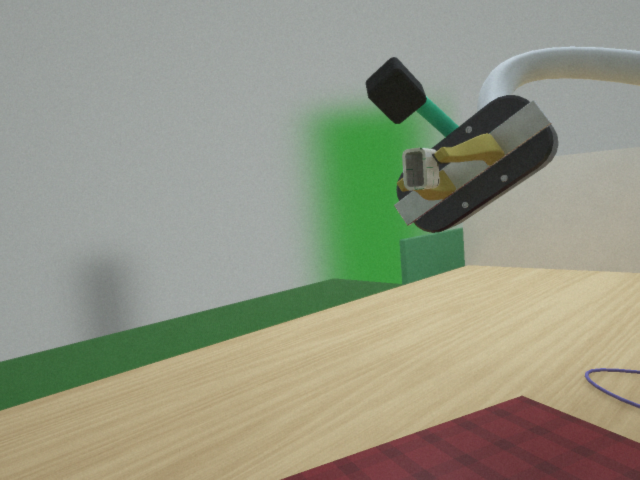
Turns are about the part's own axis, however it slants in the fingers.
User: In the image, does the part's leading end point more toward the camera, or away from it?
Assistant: toward
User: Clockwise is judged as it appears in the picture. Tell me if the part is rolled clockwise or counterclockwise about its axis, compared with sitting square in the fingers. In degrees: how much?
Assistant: 31.5° clockwise
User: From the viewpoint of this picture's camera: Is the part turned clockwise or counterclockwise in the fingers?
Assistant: clockwise
